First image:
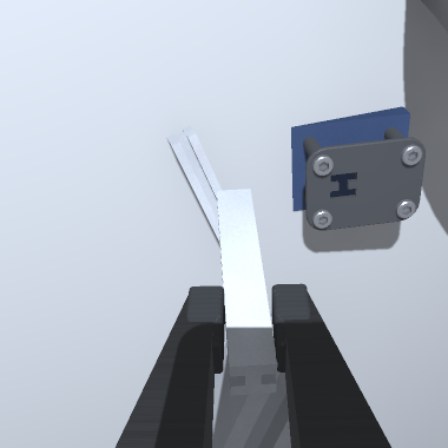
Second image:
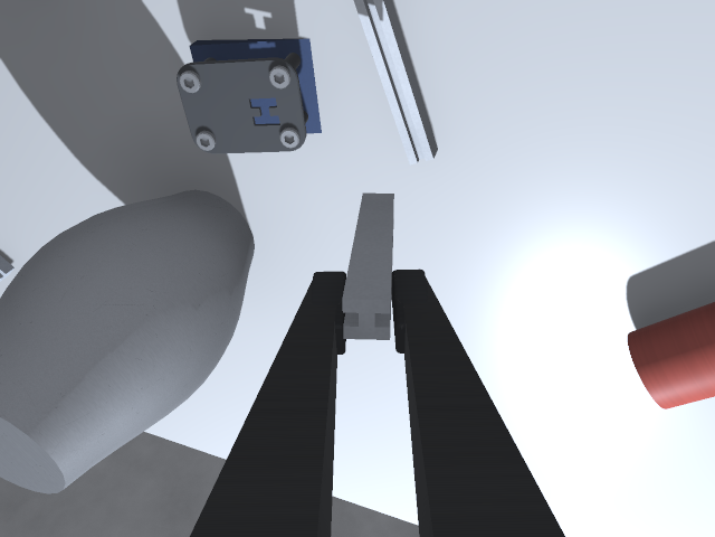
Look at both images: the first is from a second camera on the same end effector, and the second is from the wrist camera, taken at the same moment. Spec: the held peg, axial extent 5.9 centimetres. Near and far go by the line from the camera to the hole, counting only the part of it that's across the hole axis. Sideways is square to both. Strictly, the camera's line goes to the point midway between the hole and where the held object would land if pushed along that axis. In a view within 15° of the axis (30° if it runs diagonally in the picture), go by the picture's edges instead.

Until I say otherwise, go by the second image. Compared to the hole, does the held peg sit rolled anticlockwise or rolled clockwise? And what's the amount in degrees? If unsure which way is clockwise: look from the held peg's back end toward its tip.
clockwise, 3°
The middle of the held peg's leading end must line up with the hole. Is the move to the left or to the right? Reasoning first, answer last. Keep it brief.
Tip at (378, 208), hole at (264, 112)
Gap along the axis ≈ 37.5 mm
Pushed straight in, it lands at (386, 155)
Its miss has a component of 129.3 px to the right
Scale that way ≈ 2.95 px/mm
Offset = 129.3 / 2.95 = 43.8 mm
=> left
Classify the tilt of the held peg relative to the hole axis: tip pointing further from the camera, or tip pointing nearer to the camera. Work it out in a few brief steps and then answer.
Tip at (378, 208)
50 mm back along its center line: (369, 295)
If it were straight, that would be at (360, 322)
The difference has a component of 27.6 px nearer to the camera
At about 3.75 px/mm, that's 27.6 / 3.75 = 7.4 mm
Its back end leans asin(7.4 / 50) = 9° that way, so its tip points further from the camera
=> further
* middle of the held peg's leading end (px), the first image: (234, 203)
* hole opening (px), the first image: (343, 186)
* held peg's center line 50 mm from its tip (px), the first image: (249, 343)
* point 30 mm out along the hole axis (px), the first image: (369, 227)
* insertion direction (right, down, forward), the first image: [-0.11, -0.57, 0.81]
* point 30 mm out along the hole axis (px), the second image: (238, 147)
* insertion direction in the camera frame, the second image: [0.10, -0.59, 0.80]
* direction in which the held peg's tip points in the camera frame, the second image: [0.06, -0.47, 0.88]
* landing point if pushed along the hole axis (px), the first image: (222, 153)
